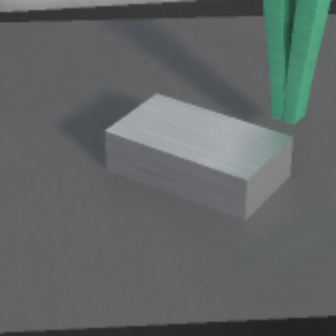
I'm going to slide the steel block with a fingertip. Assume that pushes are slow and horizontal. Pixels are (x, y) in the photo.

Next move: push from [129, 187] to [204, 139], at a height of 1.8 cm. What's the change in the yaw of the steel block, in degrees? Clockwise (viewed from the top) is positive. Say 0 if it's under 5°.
0
